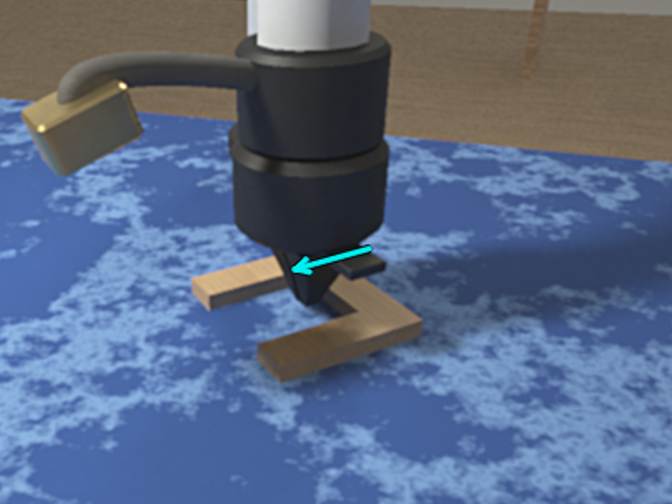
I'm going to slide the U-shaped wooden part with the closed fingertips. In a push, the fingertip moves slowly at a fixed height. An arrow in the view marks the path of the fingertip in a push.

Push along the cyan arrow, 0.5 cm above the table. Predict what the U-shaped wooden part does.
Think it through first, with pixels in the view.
The push goes from (369, 248) to (295, 269).
In the view, it goes mostly left.
The center of mass is at (312, 302).
The push's line passes above the center of mass.
Pushing left, above the center of mass, turns it counterclockwise.
Answer: It slides, and turns counterclockwise by about 15° (seen from above).
